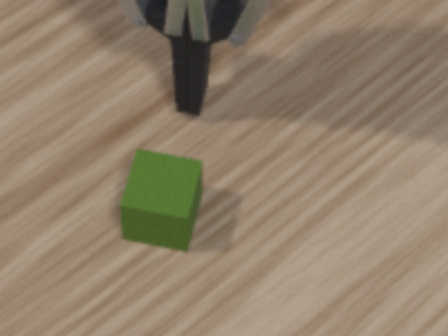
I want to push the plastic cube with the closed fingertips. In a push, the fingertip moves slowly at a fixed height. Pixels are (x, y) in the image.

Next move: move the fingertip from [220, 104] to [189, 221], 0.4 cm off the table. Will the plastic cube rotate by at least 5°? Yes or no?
Yes
